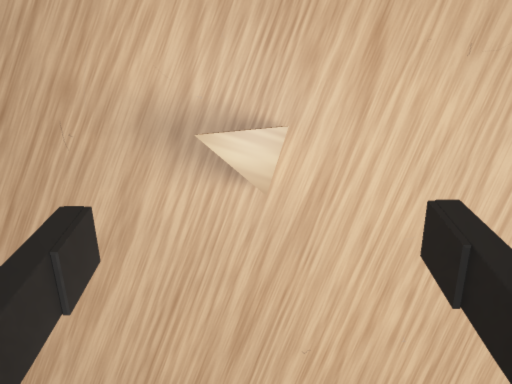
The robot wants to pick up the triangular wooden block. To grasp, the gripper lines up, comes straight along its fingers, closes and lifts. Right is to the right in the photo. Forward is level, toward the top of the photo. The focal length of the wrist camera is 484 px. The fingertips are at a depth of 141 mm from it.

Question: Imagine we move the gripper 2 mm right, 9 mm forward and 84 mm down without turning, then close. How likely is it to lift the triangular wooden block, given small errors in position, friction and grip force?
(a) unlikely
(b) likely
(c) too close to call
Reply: c
